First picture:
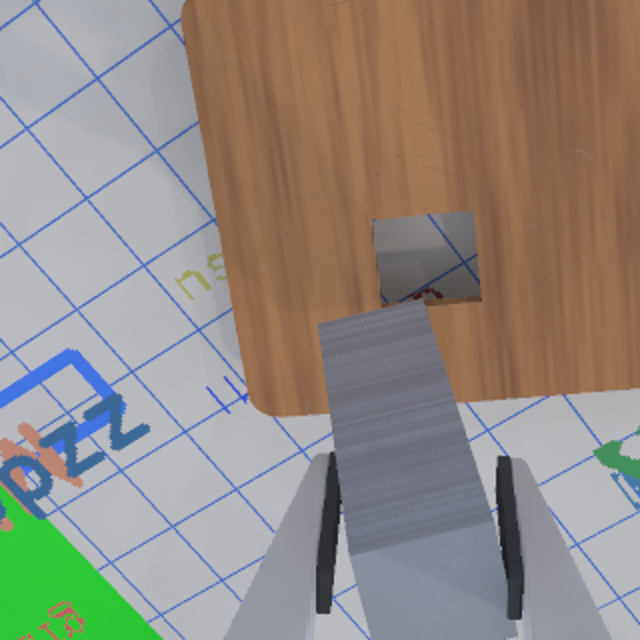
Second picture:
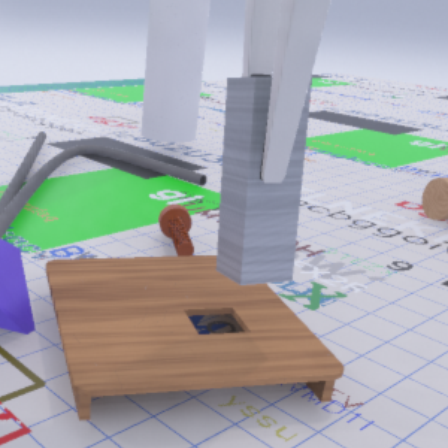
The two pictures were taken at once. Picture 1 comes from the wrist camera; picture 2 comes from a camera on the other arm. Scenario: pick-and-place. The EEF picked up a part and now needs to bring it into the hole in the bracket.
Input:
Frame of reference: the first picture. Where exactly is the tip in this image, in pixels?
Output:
(381, 357)
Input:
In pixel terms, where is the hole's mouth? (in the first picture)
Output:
(426, 261)
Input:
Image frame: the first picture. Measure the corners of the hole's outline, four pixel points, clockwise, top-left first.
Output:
(370, 219), (473, 210), (481, 301), (382, 310)
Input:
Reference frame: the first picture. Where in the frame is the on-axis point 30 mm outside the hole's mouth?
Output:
(428, 355)
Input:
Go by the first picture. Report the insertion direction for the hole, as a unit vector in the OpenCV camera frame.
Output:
[0.03, -0.37, 0.93]
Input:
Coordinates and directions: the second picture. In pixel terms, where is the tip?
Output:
(253, 275)
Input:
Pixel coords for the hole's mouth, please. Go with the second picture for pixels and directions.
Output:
(216, 320)
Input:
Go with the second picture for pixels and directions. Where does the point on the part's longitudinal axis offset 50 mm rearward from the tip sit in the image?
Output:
(267, 96)
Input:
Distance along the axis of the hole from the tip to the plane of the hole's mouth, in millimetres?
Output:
18.7 mm
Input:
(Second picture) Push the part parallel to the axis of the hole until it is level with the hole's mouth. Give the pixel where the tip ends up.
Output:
(244, 331)
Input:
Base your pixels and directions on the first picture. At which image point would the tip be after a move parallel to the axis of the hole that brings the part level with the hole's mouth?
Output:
(384, 299)
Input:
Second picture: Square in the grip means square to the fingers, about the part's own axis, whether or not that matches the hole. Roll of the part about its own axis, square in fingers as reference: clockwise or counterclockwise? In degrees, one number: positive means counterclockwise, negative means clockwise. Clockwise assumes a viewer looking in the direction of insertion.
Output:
12
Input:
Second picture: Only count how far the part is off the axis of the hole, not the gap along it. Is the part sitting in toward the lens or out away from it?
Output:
in
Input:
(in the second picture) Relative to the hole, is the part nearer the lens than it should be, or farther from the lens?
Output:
Nearer
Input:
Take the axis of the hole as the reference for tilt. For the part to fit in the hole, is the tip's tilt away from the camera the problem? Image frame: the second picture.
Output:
No
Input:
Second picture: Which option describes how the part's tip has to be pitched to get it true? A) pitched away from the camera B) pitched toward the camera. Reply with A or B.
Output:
A
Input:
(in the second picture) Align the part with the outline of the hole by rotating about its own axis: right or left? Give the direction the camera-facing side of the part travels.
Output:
left
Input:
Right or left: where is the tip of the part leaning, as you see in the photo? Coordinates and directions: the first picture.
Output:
left
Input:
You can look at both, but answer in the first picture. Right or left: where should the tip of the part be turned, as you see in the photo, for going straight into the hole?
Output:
right
